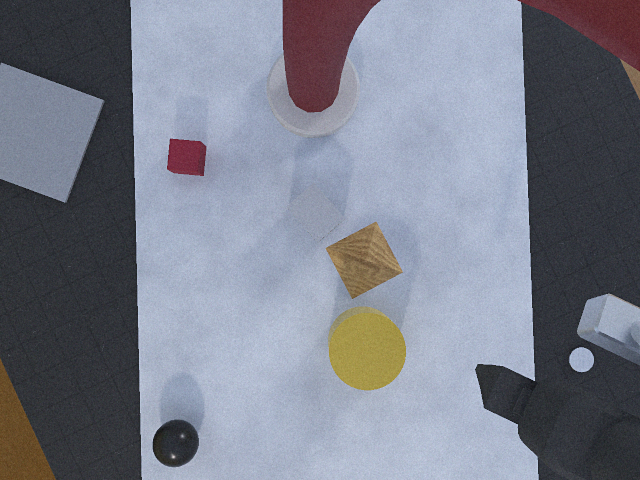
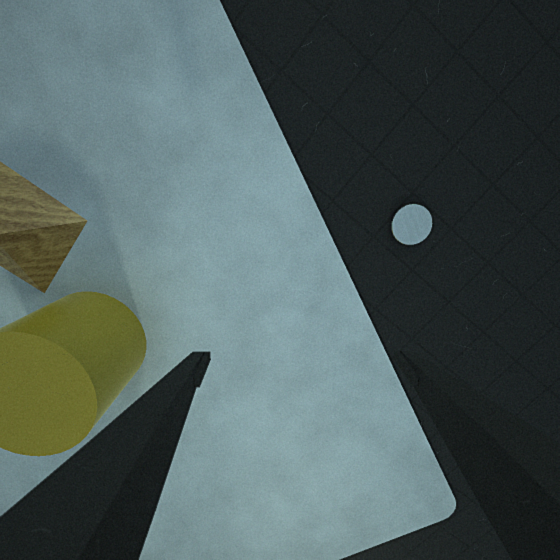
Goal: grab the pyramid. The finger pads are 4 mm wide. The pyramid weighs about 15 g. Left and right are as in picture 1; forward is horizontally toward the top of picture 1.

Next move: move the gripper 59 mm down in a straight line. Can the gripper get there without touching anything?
Yes.
